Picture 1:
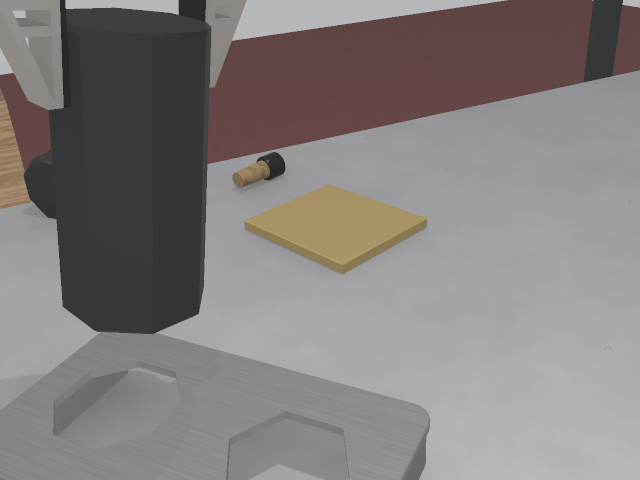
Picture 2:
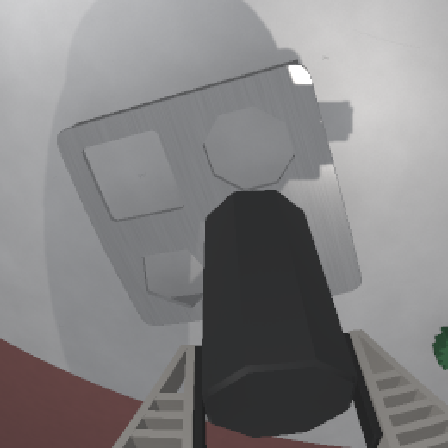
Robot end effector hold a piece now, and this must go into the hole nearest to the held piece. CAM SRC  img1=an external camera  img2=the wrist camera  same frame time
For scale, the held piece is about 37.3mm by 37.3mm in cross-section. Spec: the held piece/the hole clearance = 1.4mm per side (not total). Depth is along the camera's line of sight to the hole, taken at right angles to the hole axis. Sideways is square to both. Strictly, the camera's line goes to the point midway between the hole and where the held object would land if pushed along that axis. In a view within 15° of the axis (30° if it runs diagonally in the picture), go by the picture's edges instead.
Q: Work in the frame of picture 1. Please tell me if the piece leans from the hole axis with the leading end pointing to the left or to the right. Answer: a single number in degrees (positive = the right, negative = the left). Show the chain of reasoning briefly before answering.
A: Leading end at (136, 299)
50 mm back along its center line: (133, 133)
If it were straight, that would be at (102, 135)
The difference has a component of 30.7 px to the right
At about 4.0 px/mm, that's 30.7 / 4.0 = 7.7 mm
Its rear end leans asin(7.7 / 50) = 9° that way, so its leading end points to the left
So: -9
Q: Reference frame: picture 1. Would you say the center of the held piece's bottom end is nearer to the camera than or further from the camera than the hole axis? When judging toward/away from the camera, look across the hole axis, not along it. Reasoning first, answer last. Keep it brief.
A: Picture 1: leading end at (136, 299), hole at (117, 401)
Picture 2: leading end at (255, 229), hole at (248, 150)
Let g be the gap along the axis, d the offset away from picture 1's camera, and s the offset to the right in picture 1
s ≈ 12.1 mm
In picture 1 it looks 26.5 mm out along the axis: 0.79 g + 0.61 d - 0.02 s = 26.5
In picture 2 it looks 29.9 mm out along the axis: 0.36 g - 0.9 d + 0.25 s = 29.9
Solving: g = 43.5 mm, d = -12.5 mm
So: nearer
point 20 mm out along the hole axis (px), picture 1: (105, 352)
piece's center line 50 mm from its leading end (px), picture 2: (269, 326)
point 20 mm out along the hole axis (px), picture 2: (245, 167)
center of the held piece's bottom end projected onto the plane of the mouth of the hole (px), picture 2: (260, 182)
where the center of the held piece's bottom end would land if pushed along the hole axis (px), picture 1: (160, 414)
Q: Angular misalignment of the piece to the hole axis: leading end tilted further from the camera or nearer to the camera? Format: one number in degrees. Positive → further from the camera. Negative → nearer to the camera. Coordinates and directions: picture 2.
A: -4
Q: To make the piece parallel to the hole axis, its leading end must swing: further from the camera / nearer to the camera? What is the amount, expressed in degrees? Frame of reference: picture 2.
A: further, 4°
